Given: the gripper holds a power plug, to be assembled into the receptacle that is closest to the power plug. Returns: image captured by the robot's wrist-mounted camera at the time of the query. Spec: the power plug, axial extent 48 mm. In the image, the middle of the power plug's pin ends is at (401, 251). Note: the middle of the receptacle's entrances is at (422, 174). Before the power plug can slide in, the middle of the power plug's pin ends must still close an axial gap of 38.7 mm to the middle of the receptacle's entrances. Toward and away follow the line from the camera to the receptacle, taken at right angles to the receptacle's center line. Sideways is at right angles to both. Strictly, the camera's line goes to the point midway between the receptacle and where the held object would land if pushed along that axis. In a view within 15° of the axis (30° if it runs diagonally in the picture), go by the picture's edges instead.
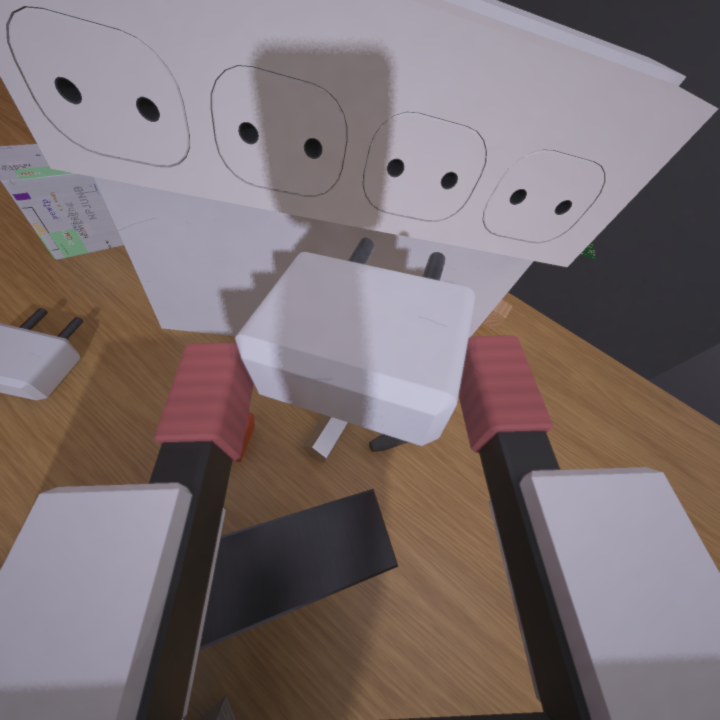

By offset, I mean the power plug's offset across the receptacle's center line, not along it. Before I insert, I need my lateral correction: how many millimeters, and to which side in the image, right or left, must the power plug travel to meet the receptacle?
10.8 mm, right

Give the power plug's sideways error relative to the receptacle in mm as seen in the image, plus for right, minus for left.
-10.8 mm

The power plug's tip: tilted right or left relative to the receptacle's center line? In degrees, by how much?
18 deg right

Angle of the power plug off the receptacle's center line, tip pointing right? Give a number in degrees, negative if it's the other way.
18

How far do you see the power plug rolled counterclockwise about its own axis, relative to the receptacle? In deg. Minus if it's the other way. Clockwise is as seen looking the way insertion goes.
13

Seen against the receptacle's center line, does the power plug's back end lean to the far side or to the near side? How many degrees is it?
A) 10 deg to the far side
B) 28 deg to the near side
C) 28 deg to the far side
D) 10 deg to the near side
D

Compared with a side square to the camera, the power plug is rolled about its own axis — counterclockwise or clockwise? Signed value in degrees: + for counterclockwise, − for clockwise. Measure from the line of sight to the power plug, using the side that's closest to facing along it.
14
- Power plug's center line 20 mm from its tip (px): (379, 300)
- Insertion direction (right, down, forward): [-0.03, -0.83, 0.56]
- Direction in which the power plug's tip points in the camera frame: [0.32, -0.76, 0.57]
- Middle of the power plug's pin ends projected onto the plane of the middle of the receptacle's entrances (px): (389, 177)
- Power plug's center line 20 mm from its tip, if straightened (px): (411, 306)
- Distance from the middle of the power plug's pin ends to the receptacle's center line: 11.2 mm
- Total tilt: 21 deg
